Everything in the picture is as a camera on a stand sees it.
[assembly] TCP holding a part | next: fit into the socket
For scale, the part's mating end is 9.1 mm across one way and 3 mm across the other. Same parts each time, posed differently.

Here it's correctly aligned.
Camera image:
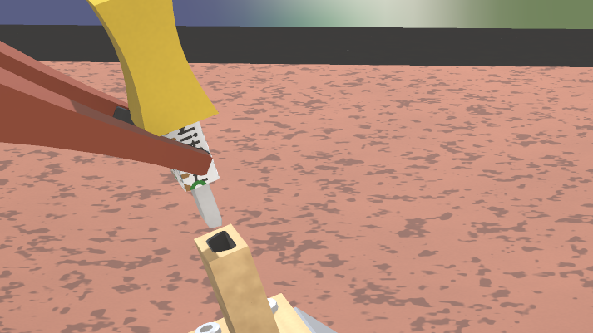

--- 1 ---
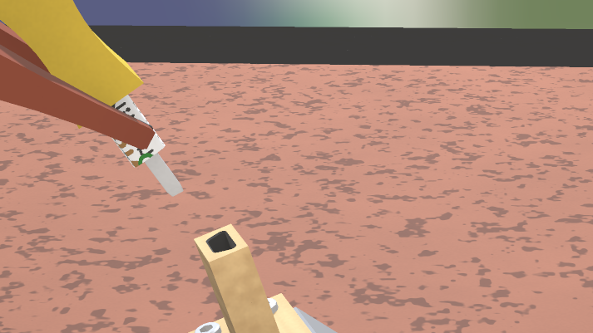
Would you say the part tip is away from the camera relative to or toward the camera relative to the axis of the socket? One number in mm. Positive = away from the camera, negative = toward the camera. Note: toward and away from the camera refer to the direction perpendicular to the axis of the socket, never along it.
0.0
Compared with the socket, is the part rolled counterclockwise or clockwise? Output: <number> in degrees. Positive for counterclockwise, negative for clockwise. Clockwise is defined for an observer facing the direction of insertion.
0.0
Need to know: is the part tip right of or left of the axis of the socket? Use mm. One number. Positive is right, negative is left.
-4.6
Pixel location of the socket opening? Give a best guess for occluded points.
[220, 242]
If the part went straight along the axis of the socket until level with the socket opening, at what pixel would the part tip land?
[198, 250]
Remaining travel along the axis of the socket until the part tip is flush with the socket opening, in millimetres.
13.9 mm

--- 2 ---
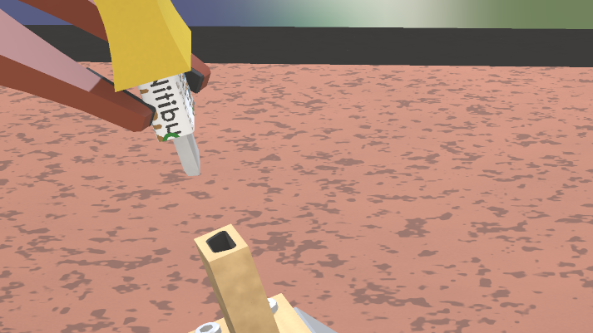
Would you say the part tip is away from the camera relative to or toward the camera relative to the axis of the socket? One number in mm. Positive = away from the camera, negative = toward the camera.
1.9
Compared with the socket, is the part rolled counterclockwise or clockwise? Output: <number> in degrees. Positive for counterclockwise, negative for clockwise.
-14.5
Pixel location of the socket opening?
[220, 242]
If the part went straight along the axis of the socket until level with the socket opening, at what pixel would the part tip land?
[220, 238]
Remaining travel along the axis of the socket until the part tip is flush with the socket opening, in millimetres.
15.9 mm

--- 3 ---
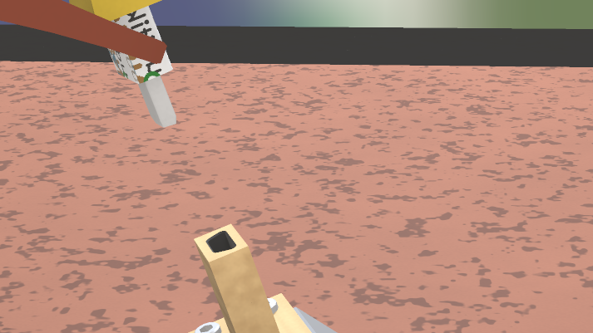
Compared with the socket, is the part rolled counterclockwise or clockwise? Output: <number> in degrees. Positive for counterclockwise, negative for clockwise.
7.1
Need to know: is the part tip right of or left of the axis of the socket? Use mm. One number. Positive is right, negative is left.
-1.8
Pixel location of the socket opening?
[220, 242]
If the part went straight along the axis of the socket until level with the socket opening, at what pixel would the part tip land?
[211, 245]
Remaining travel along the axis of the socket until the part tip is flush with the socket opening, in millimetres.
27.0 mm

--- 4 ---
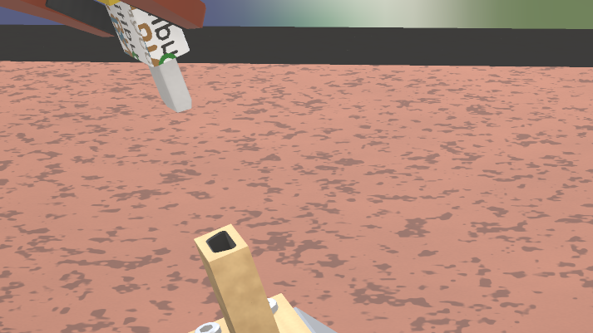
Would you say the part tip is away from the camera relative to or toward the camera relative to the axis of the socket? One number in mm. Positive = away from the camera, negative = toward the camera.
-17.0
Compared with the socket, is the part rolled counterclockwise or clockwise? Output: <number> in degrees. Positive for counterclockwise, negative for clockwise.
9.3
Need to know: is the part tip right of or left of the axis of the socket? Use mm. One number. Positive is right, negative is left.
1.5
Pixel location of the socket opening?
[220, 242]
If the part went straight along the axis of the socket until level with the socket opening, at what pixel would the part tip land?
[239, 271]
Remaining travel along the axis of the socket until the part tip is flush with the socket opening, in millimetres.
33.8 mm

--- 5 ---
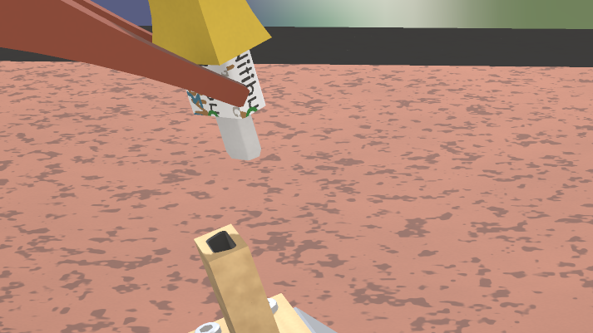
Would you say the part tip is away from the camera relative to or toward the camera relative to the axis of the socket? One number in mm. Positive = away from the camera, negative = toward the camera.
9.8
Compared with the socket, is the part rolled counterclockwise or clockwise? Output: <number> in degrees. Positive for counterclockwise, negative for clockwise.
28.3
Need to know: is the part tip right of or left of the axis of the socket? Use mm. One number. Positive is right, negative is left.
10.4
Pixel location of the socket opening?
[220, 242]
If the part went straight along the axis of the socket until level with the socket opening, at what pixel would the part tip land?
[262, 208]
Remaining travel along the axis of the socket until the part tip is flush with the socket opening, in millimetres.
12.1 mm

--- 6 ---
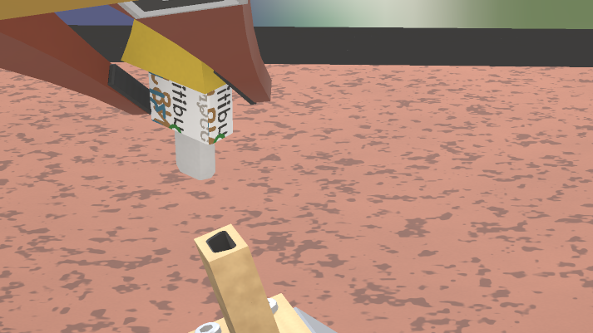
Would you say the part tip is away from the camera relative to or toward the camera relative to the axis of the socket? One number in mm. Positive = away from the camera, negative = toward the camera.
0.5
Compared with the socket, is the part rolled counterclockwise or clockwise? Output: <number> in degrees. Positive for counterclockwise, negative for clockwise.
32.3
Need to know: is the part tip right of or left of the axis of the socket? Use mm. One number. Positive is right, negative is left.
-0.1
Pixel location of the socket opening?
[220, 242]
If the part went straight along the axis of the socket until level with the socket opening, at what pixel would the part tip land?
[219, 241]
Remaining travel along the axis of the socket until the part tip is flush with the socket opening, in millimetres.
15.4 mm

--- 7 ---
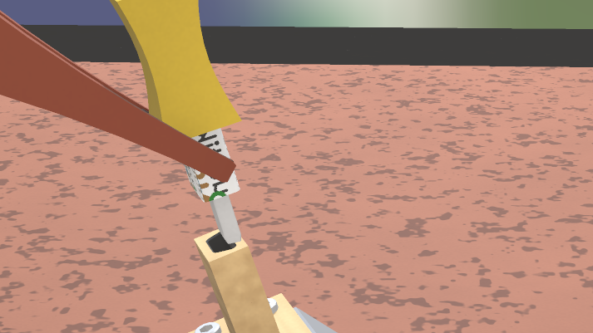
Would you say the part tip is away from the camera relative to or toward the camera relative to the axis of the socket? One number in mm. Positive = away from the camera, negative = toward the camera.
-11.3
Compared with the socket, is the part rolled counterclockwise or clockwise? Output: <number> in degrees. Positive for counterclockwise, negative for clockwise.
-1.0
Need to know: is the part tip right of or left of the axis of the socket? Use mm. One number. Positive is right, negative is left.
2.3
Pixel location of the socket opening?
[220, 242]
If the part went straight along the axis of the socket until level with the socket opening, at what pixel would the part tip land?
[239, 259]
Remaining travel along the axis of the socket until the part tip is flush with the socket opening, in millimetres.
4.7 mm
